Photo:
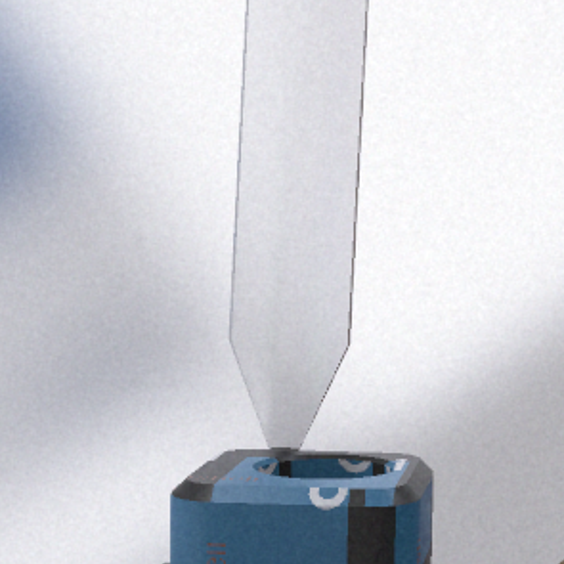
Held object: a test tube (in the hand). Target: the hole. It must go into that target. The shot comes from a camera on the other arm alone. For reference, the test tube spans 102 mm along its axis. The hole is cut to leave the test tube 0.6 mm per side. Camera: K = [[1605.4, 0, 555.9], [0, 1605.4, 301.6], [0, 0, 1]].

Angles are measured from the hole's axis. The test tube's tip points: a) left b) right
a
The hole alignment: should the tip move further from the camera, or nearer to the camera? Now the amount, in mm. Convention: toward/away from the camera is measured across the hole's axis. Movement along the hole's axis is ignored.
11.2 mm nearer
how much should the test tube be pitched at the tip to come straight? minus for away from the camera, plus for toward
-2°
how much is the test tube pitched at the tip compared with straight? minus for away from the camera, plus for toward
+2°
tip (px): [284, 449]
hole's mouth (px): [325, 466]
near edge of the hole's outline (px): [326, 478]
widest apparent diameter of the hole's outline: 136 px
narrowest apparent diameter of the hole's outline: 24 px
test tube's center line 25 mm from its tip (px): [293, 269]
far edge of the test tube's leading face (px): [284, 447]
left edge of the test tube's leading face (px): [268, 448]
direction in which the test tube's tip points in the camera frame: [-0.06, 1.00, 0.03]
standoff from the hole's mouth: 0.3 mm
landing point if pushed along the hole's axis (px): [283, 451]
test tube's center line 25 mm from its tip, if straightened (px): [286, 269]
